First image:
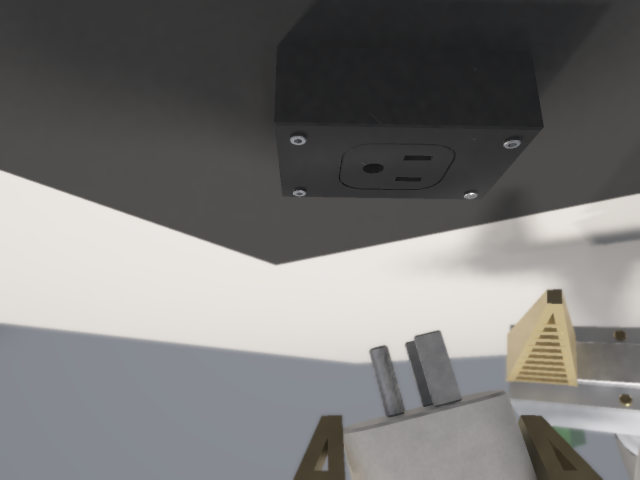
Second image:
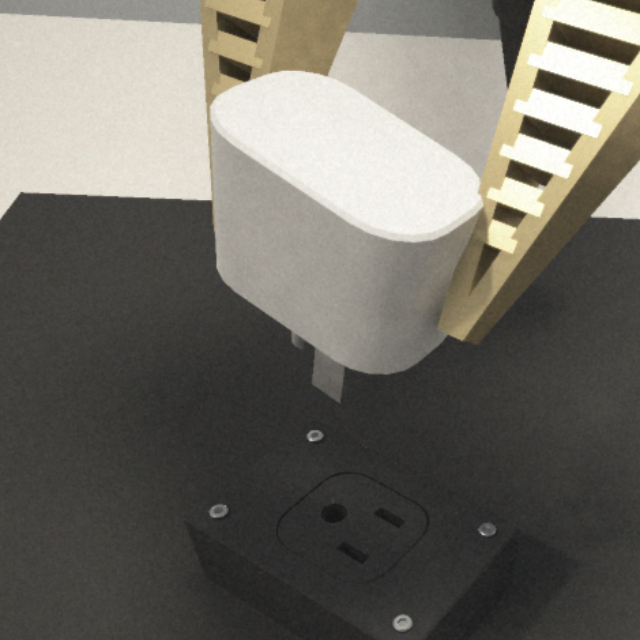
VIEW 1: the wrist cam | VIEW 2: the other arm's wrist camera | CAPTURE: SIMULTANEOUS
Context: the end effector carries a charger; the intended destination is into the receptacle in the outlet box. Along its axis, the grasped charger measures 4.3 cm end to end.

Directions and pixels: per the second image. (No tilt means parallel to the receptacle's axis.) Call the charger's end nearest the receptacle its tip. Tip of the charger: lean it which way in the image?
Right
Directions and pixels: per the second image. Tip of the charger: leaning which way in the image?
Left
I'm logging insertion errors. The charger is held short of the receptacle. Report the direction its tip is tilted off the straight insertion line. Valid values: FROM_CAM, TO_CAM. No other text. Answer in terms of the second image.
FROM_CAM
